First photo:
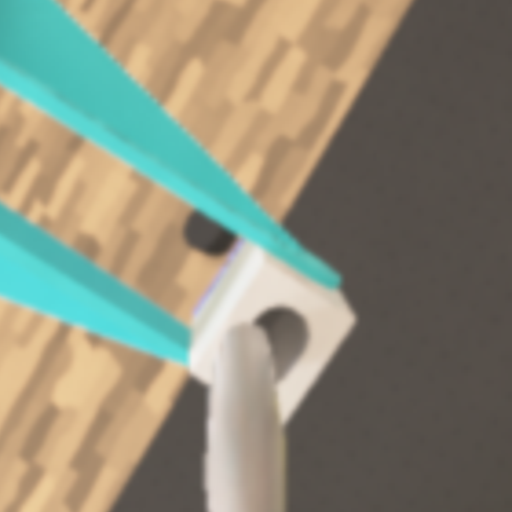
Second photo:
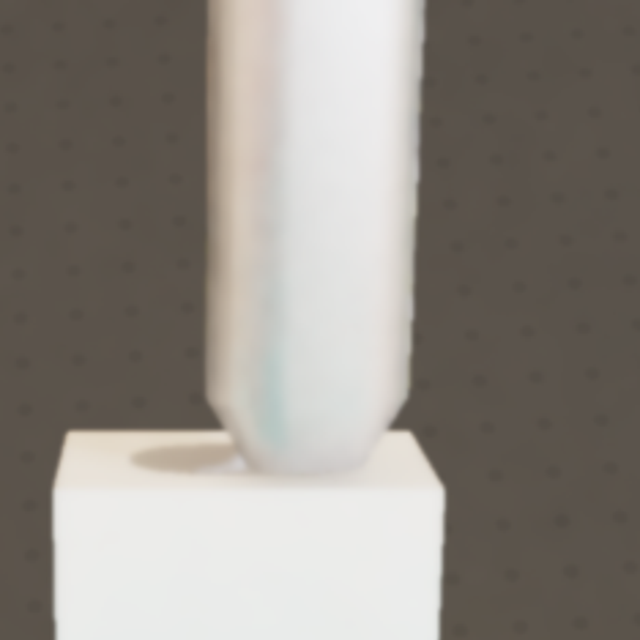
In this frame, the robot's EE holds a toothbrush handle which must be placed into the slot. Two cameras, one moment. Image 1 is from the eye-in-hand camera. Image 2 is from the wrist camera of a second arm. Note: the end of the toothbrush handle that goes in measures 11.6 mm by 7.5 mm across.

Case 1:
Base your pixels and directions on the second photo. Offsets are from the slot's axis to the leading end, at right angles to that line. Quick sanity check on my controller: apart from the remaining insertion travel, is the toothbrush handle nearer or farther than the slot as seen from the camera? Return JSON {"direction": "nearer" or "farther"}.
{"direction": "nearer"}
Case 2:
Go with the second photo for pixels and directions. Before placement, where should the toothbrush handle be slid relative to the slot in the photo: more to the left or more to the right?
It should be slid more to the left.
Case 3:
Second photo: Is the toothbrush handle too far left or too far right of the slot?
right
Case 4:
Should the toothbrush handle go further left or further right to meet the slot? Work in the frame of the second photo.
left
